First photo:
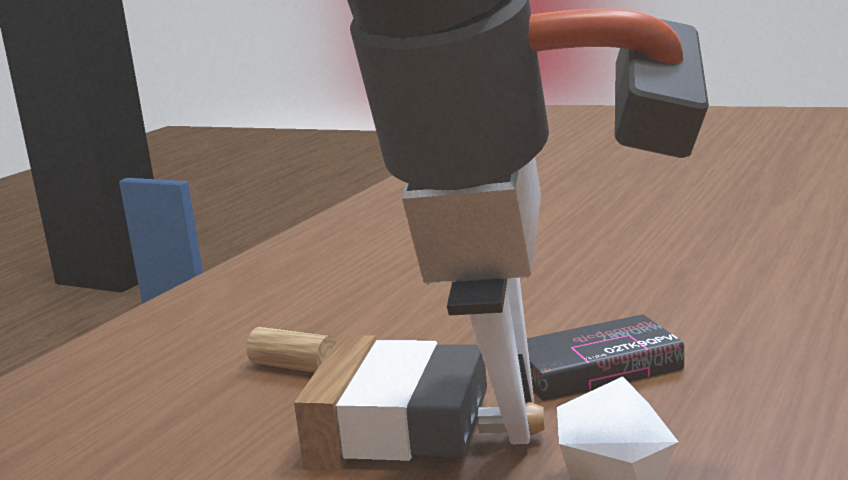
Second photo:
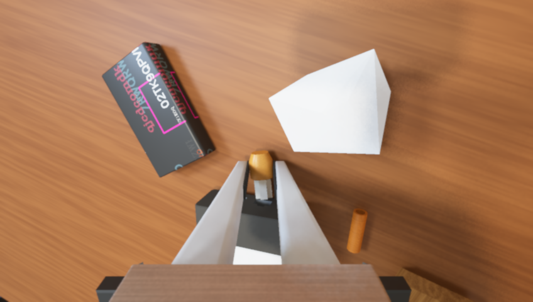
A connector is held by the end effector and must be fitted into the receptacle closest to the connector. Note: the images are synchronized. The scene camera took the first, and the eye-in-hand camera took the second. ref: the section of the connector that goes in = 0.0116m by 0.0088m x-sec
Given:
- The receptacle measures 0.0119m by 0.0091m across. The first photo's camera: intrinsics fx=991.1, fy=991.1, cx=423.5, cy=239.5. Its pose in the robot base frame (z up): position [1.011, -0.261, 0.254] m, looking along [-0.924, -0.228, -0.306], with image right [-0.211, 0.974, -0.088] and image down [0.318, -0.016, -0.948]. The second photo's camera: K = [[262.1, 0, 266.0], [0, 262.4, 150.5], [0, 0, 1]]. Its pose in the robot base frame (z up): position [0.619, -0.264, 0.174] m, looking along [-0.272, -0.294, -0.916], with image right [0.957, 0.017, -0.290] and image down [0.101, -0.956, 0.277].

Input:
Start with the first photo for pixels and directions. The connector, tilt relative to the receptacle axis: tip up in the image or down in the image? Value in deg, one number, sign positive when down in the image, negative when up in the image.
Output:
3.0
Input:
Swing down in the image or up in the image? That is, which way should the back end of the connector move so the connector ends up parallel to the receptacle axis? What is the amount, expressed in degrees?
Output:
3.0° down
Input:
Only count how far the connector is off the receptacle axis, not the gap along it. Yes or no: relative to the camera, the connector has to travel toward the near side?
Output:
Yes
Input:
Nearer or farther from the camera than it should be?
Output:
farther
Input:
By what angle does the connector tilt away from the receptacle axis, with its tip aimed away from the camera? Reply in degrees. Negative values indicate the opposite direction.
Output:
-6.0
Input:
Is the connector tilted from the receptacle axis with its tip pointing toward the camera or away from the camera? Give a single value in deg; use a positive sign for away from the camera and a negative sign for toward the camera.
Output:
-6.0
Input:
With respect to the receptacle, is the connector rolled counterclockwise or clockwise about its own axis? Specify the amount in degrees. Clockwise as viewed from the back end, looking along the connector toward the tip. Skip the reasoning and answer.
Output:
16.9° counterclockwise
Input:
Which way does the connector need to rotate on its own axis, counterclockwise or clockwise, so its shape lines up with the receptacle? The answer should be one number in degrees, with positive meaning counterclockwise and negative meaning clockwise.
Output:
-16.9
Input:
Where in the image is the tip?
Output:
[478, 420]
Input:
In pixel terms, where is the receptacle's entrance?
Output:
[473, 412]
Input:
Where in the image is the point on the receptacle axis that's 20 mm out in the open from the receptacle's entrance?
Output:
[512, 413]
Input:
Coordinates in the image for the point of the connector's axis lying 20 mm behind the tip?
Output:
[518, 419]
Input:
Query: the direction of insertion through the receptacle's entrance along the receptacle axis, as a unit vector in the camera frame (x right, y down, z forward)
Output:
[-0.97, 0.02, 0.23]
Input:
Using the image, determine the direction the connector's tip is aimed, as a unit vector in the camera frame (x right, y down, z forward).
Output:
[-0.99, 0.05, 0.12]
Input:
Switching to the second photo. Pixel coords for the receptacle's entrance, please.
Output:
[262, 202]
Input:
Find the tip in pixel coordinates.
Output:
[264, 196]
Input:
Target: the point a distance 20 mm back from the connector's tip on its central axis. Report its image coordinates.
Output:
[261, 170]
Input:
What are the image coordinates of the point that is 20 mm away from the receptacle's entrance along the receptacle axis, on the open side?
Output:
[262, 176]
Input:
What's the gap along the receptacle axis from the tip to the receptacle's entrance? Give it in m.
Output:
0.003 m
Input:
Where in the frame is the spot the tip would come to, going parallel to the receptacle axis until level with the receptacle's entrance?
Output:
[264, 199]
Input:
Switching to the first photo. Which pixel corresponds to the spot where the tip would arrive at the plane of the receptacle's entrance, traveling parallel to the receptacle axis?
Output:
[473, 420]
